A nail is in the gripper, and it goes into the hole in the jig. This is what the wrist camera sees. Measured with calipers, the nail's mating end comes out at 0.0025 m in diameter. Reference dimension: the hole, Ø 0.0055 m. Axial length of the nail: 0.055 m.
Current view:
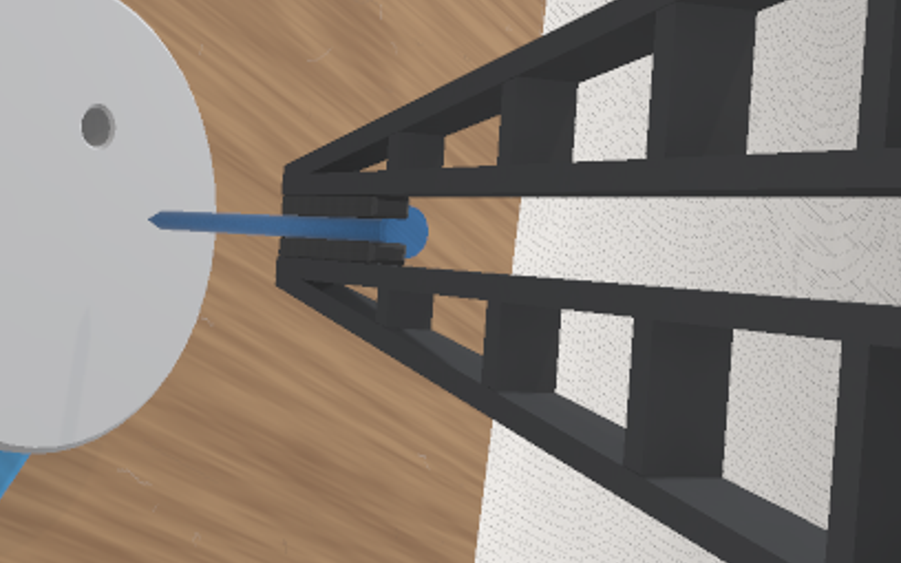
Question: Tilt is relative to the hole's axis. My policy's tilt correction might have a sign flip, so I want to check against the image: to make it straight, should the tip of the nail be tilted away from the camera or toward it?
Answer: The tip should be tilted toward the camera.
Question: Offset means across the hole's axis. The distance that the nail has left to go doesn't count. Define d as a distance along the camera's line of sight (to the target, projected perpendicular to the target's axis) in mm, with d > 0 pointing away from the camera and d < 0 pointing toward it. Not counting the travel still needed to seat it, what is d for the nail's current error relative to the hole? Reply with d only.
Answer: -3.1
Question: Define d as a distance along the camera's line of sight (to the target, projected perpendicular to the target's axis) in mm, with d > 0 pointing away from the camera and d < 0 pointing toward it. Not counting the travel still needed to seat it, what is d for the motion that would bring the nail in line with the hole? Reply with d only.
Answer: 3.1
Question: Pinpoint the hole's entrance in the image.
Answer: [98, 127]
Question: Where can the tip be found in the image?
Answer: [149, 219]
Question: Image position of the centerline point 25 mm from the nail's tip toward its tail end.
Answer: [251, 224]
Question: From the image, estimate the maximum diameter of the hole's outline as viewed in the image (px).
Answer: 39
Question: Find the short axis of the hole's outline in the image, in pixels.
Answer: 29
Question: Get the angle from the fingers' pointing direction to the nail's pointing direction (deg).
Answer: 11
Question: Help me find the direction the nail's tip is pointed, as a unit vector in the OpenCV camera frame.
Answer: [-0.42, -0.04, 0.91]
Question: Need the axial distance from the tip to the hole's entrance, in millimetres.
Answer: 12.9
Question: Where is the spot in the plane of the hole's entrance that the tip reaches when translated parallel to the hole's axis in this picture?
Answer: [83, 218]
